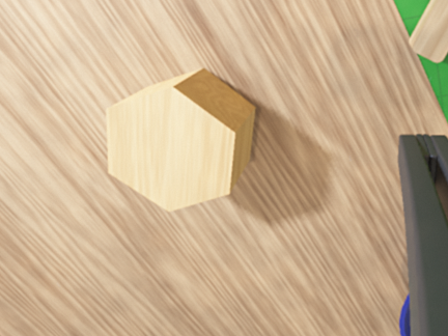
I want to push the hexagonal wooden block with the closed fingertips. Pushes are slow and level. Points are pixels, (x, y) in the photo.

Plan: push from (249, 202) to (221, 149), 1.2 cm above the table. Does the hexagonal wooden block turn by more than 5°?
Yes.
